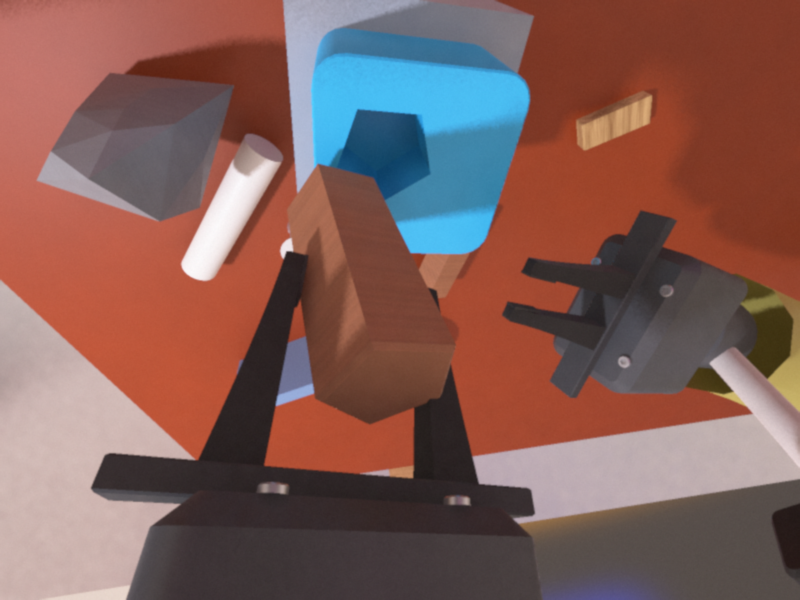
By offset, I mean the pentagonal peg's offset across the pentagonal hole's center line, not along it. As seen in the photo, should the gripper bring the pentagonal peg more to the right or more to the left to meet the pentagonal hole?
It should bring it more to the right.

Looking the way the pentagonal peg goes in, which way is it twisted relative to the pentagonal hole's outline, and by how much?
Clockwise, 16°

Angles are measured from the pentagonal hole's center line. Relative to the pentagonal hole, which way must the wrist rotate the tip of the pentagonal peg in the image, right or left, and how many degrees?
Right, 9 degrees

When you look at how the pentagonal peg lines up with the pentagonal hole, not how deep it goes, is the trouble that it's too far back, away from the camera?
Yes

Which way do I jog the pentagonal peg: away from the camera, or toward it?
toward

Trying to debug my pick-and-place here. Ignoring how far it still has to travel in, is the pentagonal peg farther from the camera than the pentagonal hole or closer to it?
Farther

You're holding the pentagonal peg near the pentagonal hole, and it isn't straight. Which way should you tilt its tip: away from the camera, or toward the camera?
away
